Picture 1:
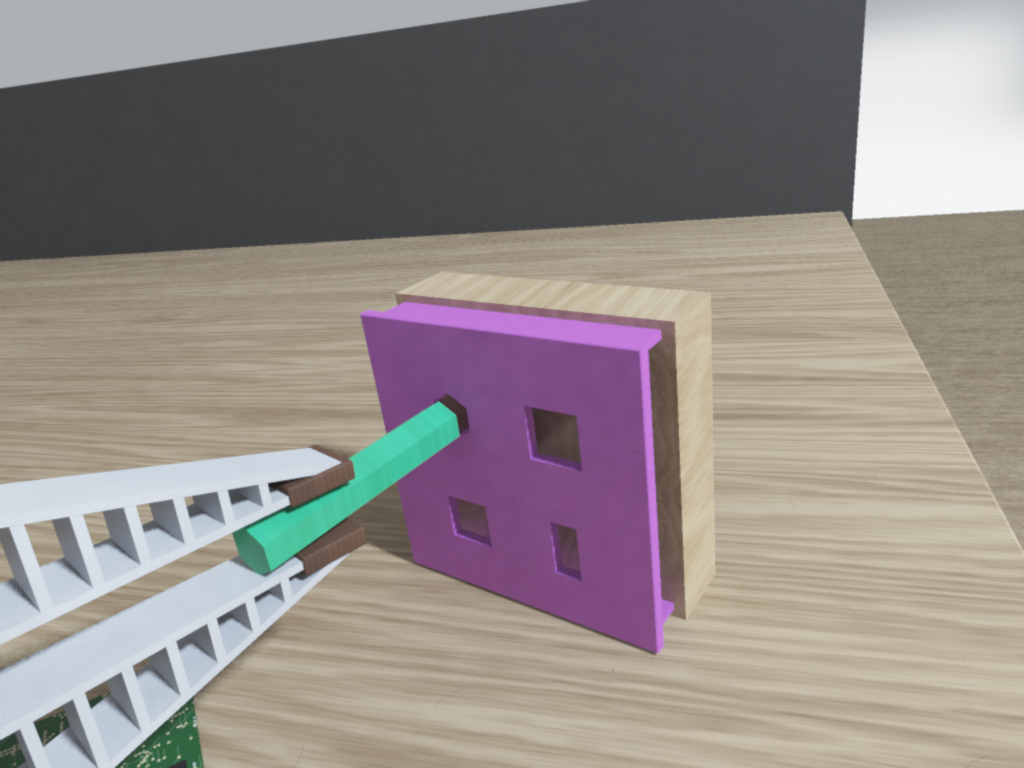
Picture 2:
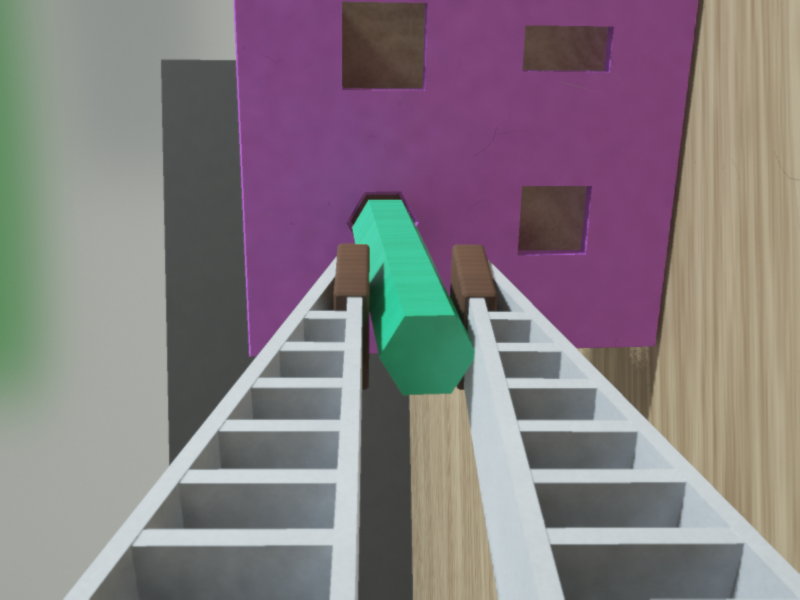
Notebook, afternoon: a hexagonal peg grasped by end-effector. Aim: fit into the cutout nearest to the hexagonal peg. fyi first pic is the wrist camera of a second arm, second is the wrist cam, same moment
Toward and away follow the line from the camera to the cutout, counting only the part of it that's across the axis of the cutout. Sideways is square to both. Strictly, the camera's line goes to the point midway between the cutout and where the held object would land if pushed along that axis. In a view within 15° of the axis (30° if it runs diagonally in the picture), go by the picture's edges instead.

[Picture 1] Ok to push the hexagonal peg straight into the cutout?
Yes. It's lined up and straight, so guide it straight in.
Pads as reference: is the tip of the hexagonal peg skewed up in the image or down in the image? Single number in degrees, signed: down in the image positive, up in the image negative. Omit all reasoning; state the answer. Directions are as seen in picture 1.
-4.2
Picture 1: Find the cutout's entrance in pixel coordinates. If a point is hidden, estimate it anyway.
(450, 416)
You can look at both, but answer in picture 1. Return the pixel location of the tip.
(442, 422)
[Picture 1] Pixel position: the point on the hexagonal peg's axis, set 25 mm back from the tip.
(394, 454)
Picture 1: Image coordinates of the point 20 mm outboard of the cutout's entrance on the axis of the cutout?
(414, 441)
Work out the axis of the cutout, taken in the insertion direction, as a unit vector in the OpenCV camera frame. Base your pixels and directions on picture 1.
[0.56, -0.40, 0.72]
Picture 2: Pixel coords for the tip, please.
(384, 227)
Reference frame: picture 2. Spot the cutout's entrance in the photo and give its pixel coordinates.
(382, 222)
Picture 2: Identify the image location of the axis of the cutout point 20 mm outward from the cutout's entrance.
(389, 243)
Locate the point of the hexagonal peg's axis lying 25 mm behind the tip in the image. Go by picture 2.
(394, 255)
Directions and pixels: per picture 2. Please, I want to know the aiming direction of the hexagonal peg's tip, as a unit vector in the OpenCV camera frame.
[-0.10, -0.34, 0.94]
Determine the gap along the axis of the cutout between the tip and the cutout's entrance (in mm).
4.7
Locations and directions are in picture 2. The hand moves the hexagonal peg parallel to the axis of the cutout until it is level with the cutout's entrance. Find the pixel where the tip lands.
(383, 222)
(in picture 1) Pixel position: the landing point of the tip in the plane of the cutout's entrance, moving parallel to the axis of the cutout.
(450, 416)
